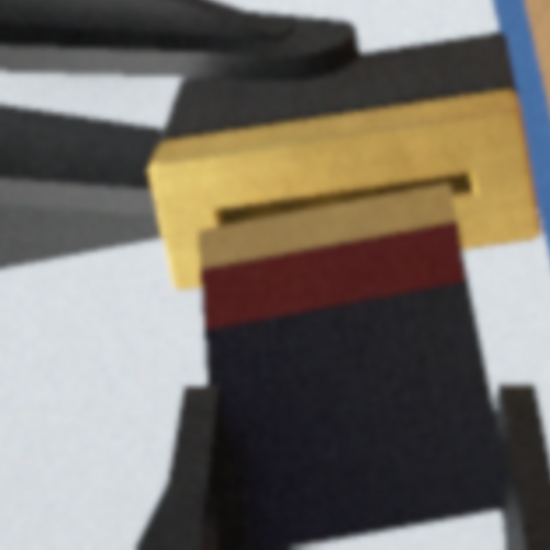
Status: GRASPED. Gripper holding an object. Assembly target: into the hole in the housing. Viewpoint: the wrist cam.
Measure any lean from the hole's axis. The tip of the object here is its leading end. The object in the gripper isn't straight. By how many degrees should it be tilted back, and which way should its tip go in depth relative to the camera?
31°, tip away from the camera
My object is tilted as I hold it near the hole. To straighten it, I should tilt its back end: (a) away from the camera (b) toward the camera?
b
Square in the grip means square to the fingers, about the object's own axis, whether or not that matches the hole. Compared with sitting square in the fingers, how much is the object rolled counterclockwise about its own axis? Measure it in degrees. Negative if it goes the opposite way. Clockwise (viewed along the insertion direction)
8
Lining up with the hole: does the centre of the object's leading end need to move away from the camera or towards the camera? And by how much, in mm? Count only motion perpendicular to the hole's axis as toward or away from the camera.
Away, 2.5 mm
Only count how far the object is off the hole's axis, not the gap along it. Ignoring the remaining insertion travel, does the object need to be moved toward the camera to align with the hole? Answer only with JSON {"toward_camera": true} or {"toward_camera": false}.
{"toward_camera": false}
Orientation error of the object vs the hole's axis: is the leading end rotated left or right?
Left
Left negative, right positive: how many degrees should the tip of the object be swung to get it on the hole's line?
10°
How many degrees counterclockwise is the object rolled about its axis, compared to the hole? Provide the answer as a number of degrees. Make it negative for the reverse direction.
0
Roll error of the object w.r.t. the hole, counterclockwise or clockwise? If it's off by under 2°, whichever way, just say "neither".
neither
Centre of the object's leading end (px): [324, 209]
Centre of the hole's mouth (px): [344, 202]
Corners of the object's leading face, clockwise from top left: [200, 229], [446, 183], [447, 188], [201, 234]
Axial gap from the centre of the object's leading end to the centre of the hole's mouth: 7.2 mm
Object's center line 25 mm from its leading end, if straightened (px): [310, 351]
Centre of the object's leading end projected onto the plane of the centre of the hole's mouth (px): [327, 176]
